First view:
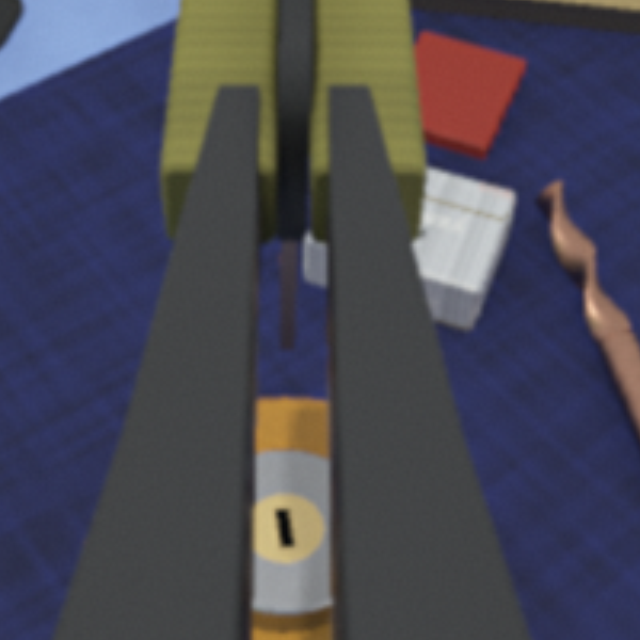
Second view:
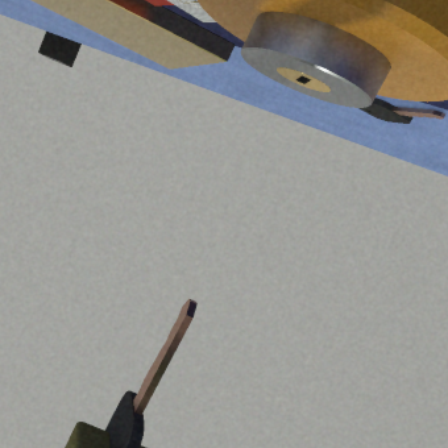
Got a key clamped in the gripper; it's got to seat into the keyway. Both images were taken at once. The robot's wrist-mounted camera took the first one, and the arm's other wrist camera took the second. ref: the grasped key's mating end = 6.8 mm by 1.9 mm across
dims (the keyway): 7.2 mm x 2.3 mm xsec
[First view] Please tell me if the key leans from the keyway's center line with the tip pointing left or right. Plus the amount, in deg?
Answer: Left, 1°
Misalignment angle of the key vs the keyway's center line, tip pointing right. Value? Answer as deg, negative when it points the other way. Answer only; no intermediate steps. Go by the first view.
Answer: -1
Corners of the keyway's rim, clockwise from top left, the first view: (274, 509), (288, 508), (295, 546), (280, 548)
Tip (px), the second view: (193, 301)
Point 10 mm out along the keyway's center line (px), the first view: (284, 498)
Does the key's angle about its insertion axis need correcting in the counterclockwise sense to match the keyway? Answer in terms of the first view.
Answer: Yes.
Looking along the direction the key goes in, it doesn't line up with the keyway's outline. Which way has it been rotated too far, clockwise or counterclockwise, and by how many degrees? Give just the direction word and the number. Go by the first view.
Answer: clockwise 8
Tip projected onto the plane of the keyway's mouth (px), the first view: (286, 543)
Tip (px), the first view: (286, 342)
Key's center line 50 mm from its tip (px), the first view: (294, 33)
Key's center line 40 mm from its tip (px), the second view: (121, 437)
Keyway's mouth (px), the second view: (303, 79)
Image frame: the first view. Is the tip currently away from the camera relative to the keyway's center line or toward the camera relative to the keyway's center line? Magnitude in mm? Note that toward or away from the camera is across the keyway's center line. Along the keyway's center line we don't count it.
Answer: Toward, 2.9 mm
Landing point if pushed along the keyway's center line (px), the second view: (306, 78)
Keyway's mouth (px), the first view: (284, 528)
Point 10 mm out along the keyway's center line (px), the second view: (281, 121)
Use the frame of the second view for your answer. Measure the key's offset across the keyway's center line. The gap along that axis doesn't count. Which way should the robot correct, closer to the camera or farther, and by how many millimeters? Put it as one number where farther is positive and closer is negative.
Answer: +2.9 mm
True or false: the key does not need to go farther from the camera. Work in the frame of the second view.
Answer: False
